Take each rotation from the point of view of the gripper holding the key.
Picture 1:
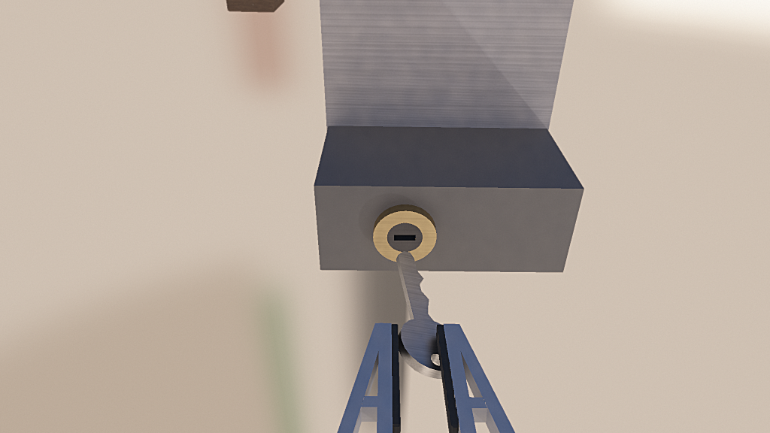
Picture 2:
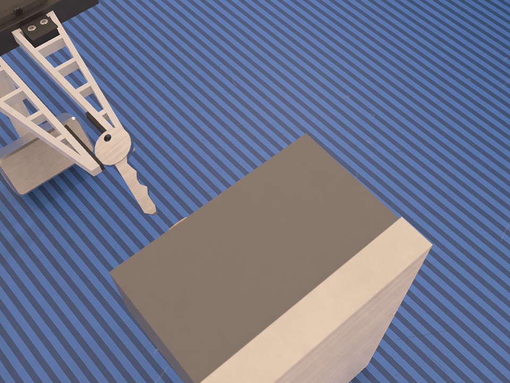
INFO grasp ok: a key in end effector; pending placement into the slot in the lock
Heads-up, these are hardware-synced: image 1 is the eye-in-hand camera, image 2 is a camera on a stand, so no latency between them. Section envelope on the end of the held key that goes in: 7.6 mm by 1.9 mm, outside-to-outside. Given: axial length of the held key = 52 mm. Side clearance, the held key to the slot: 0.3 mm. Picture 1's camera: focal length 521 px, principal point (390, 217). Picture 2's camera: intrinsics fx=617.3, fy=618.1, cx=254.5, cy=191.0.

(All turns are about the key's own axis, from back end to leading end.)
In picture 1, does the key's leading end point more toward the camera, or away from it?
away

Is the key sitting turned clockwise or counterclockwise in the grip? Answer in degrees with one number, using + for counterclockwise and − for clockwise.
-20

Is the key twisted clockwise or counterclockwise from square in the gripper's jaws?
clockwise
